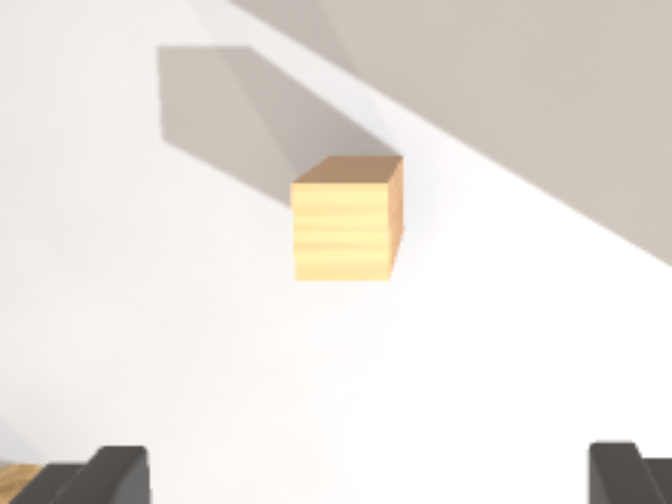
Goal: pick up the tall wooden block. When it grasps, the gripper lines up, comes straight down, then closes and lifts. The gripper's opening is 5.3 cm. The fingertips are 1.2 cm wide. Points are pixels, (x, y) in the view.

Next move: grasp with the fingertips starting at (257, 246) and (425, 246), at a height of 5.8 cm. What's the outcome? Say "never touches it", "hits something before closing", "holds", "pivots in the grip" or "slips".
holds
